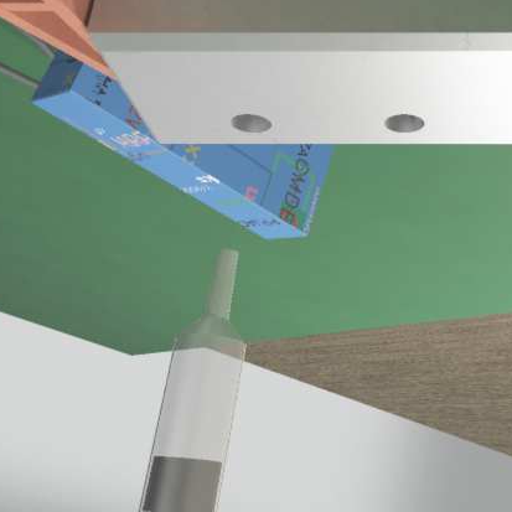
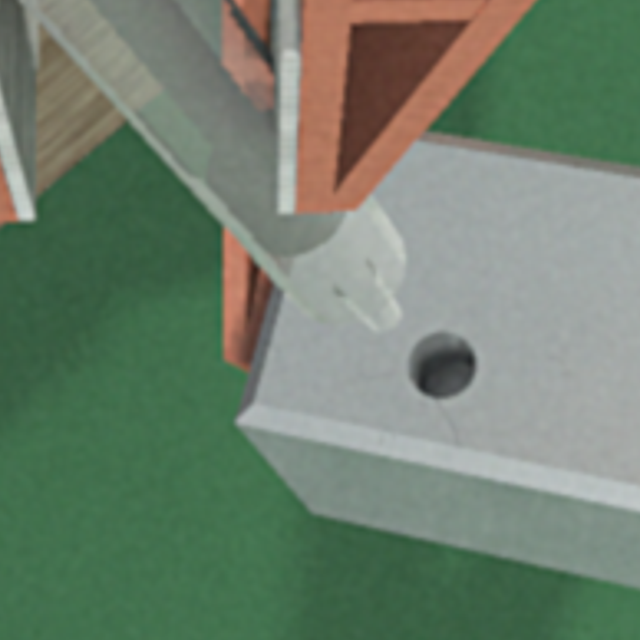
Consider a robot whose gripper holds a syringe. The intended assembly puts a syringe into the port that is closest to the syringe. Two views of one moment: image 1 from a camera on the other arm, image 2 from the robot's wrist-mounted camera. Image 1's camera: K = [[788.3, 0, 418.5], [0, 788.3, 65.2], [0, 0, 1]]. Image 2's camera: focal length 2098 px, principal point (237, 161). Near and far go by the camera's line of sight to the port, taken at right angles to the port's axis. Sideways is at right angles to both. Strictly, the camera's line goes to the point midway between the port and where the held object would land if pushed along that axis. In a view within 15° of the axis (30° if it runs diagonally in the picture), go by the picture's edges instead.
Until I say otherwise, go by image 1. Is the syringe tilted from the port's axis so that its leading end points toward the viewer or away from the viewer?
Toward

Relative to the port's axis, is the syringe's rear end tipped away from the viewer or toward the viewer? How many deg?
Away, 2.5 degrees

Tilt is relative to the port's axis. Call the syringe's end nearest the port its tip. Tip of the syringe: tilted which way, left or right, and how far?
3.5° to the right

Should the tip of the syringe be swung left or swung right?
It should be swung left.

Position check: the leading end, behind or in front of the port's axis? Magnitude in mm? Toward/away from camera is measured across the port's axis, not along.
Behind, 2.4 mm

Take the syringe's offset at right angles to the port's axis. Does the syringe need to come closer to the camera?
Yes.
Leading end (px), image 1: (228, 251)
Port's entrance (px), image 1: (250, 123)
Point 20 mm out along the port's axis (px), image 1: (235, 248)
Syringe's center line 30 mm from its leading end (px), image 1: (183, 485)
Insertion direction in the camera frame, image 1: [0.00, -0.85, 0.52]
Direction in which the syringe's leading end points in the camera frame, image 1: [0.07, -0.87, 0.50]
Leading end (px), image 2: (383, 315)
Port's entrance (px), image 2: (441, 365)
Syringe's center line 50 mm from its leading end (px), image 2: (186, 66)
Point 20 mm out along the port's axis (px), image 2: (406, 293)
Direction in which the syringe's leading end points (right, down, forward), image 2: [0.30, 0.37, 0.88]
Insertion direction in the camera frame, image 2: [0.23, 0.38, 0.90]
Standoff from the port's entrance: 19.8 mm
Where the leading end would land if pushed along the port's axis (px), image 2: (420, 384)
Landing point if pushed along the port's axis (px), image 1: (244, 129)

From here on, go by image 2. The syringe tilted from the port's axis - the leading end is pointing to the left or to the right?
Right

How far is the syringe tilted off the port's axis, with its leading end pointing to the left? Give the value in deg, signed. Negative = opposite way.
-4.0
